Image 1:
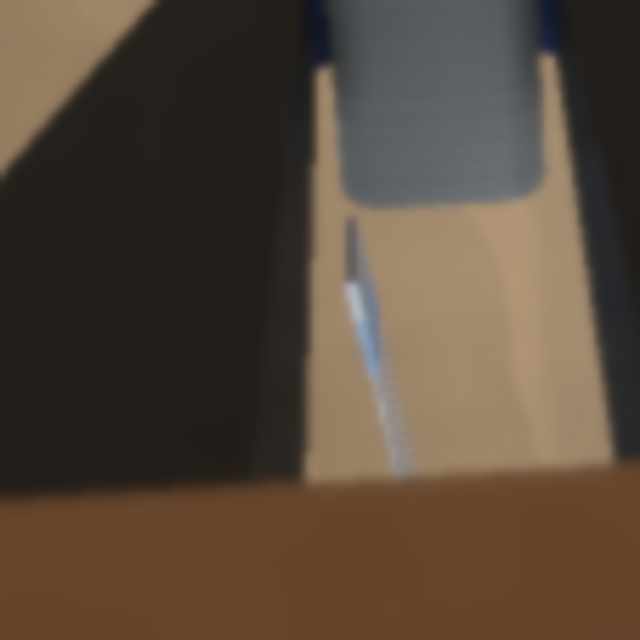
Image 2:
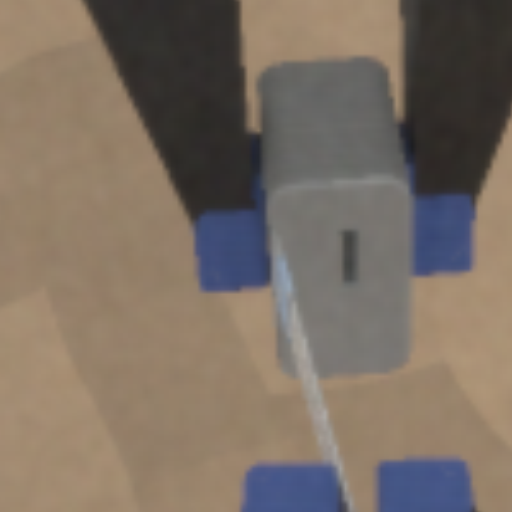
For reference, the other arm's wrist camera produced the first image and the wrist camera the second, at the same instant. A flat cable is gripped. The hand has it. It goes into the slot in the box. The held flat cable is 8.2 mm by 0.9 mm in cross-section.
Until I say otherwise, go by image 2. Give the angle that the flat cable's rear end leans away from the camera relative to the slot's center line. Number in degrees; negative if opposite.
+2

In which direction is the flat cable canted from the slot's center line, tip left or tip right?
Left

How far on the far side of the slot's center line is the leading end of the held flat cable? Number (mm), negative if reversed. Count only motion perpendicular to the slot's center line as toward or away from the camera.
-8

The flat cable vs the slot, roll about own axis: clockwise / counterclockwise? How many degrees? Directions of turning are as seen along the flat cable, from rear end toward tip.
0 degrees

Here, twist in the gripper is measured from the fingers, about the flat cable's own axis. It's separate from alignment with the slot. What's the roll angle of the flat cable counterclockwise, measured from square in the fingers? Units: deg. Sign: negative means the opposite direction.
0
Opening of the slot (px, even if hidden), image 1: (450, 119)
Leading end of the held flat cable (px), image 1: (351, 249)
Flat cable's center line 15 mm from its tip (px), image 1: (384, 382)
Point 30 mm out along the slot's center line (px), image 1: (465, 387)
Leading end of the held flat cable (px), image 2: (274, 257)
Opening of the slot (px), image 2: (349, 259)
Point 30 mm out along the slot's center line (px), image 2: (374, 446)
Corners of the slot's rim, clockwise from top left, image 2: (341, 231), (355, 230), (357, 285), (343, 286)
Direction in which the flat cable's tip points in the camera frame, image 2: [-0.23, -0.65, 0.72]
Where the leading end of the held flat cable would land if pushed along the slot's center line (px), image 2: (271, 217)
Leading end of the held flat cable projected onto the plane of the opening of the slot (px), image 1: (346, 182)

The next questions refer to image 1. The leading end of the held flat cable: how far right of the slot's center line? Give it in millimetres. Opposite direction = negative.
-9
